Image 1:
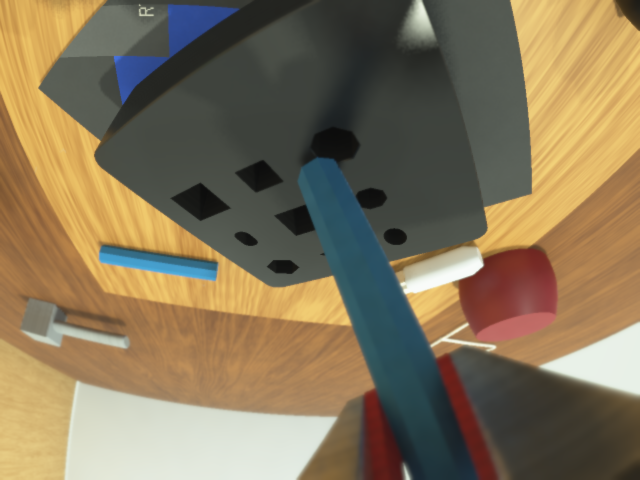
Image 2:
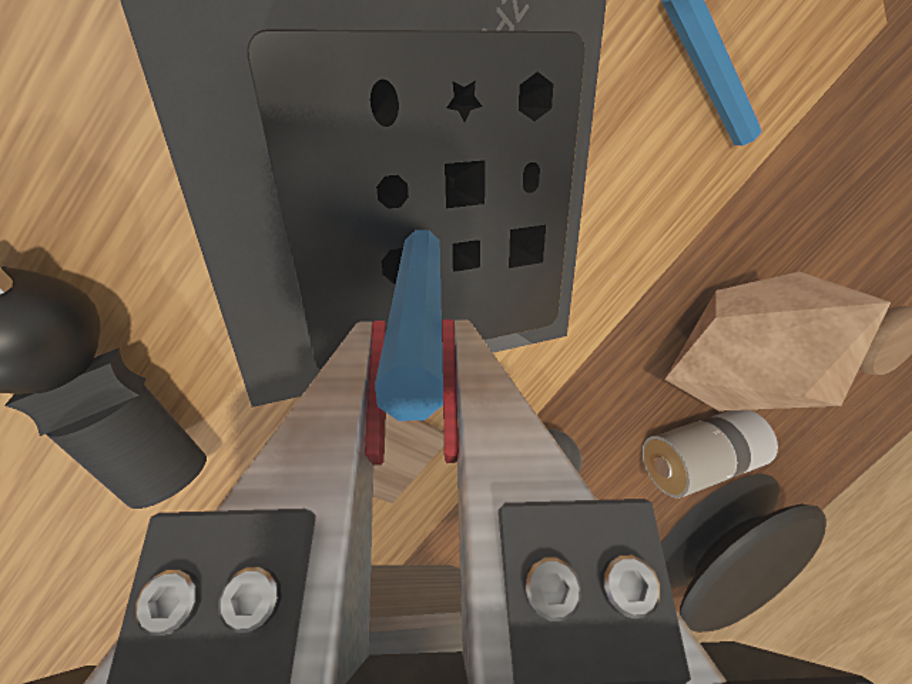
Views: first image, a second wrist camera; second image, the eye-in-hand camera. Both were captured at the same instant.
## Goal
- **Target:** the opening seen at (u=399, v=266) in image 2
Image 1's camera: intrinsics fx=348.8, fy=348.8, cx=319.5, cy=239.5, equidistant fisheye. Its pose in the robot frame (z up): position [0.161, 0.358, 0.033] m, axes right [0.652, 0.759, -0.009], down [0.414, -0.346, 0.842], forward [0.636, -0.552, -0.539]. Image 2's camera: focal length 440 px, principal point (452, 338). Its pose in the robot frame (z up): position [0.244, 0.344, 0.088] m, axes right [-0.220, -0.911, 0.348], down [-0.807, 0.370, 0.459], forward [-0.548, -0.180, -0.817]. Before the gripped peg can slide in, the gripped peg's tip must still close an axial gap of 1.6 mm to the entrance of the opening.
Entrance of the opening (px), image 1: (334, 146)
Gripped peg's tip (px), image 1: (319, 175)
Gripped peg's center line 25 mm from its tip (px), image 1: (360, 265)
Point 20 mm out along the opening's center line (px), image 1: (336, 227)
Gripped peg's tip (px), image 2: (422, 247)
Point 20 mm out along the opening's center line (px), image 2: (421, 294)
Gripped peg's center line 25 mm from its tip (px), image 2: (419, 284)
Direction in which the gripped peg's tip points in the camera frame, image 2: [-0.03, -0.49, 0.87]
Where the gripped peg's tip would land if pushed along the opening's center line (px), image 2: (420, 245)
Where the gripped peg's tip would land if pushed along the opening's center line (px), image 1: (319, 170)
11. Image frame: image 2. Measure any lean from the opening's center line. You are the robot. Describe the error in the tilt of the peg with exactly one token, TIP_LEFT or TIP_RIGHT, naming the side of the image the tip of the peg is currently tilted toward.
TIP_RIGHT
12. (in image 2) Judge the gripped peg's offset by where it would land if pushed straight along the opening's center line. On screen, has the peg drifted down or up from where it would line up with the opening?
Up
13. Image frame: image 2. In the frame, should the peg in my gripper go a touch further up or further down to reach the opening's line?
down
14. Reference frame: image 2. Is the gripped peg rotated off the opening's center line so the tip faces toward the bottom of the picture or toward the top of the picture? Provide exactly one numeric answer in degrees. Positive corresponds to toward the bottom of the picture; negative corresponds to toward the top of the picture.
0
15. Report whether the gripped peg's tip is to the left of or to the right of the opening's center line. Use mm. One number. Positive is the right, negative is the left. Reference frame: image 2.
6.0
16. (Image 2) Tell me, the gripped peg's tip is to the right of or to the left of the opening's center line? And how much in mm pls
6.0 mm right
